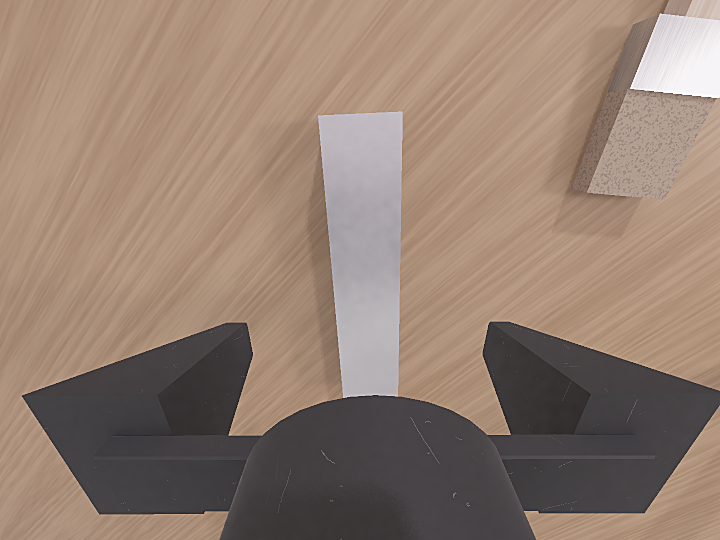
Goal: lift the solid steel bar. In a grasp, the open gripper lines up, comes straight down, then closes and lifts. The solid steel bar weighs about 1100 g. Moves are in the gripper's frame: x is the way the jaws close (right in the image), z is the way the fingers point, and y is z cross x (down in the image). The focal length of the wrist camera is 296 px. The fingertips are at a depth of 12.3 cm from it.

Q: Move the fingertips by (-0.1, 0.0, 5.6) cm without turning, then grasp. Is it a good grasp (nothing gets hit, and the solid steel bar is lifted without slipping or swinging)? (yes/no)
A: yes

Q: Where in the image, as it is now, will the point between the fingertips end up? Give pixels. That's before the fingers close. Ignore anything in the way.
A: (364, 279)

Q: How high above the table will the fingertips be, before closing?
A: 0.8 cm

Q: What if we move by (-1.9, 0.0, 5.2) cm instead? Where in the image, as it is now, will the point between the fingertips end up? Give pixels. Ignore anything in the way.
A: (332, 281)

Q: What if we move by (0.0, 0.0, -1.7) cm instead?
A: (368, 367)
